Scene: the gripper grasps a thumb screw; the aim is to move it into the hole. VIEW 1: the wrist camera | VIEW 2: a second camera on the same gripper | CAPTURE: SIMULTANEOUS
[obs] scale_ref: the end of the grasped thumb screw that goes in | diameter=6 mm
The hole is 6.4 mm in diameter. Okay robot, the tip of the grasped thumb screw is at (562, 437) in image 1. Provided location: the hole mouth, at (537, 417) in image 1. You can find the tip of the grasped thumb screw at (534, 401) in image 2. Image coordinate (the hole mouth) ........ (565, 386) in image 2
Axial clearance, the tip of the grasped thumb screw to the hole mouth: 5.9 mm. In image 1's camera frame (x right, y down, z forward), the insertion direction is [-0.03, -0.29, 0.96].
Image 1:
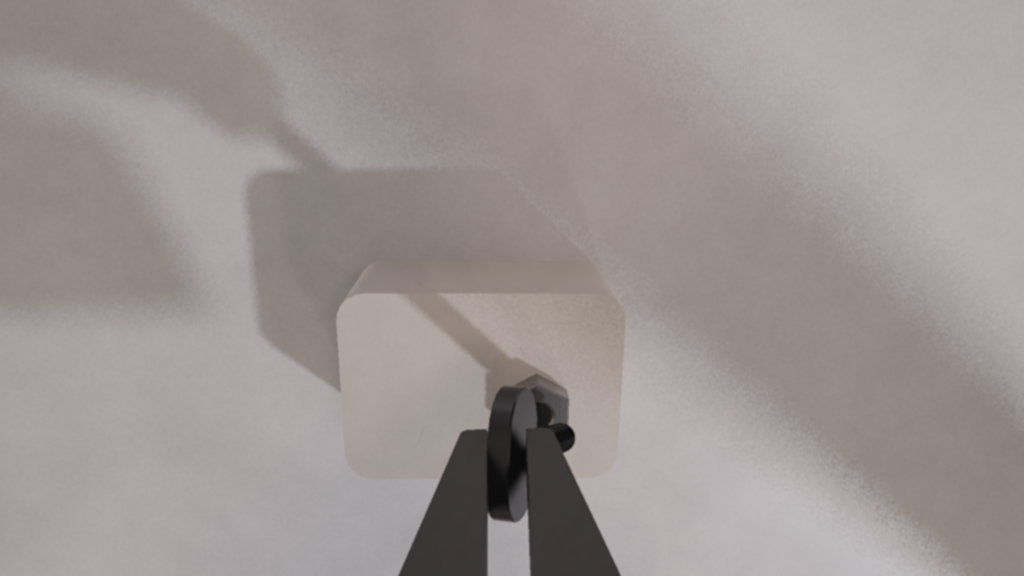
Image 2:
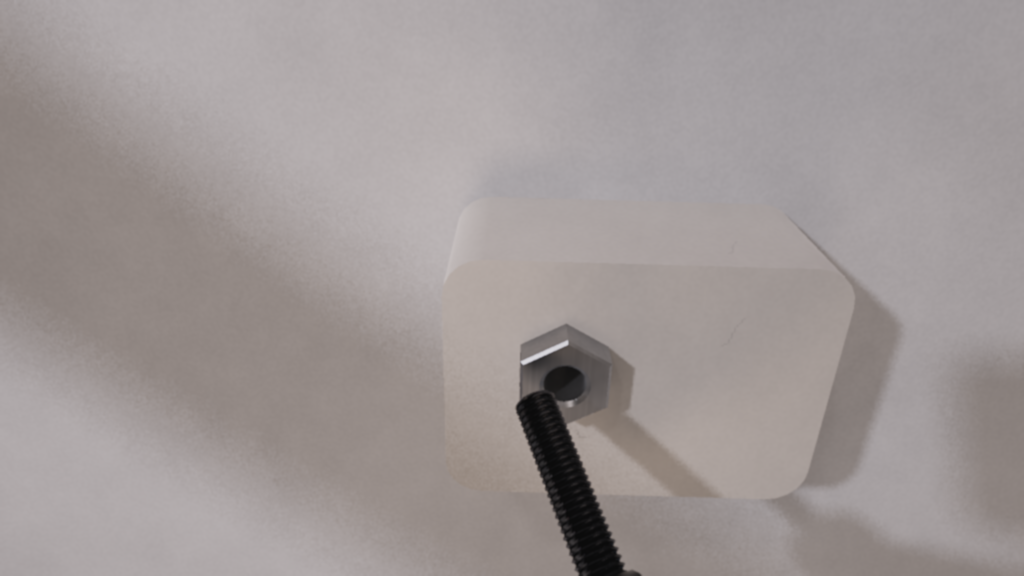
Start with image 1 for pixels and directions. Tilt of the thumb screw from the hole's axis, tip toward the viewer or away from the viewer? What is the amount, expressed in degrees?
28° away
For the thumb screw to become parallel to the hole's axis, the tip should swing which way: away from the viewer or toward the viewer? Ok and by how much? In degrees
28° toward
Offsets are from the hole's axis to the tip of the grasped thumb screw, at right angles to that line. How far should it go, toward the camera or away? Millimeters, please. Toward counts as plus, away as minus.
+2.3 mm
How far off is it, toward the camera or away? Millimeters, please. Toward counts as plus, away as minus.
-2.3 mm
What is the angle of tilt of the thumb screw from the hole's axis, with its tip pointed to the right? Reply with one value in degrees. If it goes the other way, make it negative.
15
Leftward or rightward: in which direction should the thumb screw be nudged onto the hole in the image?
Leftward
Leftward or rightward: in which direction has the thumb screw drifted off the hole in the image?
Rightward
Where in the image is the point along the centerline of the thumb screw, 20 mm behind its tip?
(535, 445)
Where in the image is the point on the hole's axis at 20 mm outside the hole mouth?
(544, 468)
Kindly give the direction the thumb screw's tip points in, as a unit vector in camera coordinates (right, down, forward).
[0.30, 0.13, 0.94]
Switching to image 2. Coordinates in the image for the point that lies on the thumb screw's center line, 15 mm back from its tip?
(573, 500)
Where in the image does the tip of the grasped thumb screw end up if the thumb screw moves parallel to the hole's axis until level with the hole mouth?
(533, 377)
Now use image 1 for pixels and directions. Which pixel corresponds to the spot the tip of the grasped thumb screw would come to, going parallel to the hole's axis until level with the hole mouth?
(559, 423)
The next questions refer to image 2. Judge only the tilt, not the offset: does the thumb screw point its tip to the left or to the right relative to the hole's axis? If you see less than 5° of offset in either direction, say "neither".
left
